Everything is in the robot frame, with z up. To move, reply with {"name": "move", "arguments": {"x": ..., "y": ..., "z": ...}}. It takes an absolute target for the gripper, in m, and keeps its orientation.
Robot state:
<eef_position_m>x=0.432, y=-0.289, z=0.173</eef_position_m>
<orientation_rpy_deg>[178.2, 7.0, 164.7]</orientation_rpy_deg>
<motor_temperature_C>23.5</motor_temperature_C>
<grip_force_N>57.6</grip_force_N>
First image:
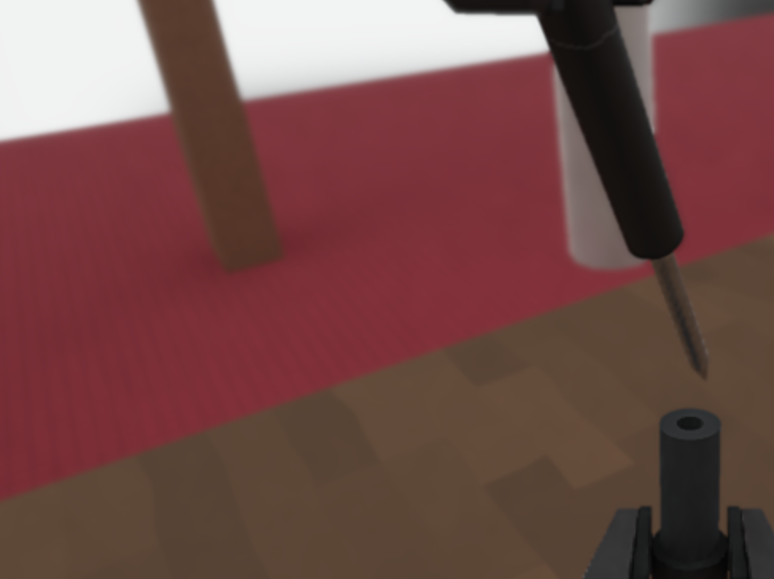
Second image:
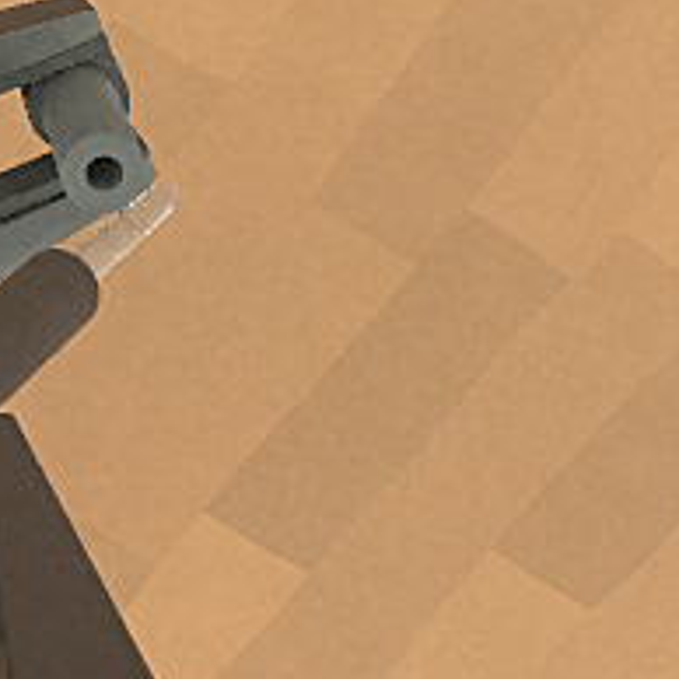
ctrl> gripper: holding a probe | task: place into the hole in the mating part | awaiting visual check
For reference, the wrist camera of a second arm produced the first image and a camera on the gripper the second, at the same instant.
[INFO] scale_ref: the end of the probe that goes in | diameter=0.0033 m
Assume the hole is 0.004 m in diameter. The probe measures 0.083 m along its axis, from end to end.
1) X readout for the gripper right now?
0.432
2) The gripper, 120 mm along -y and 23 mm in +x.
{"name": "move", "arguments": {"x": 0.455, "y": -0.409, "z": 0.173}}
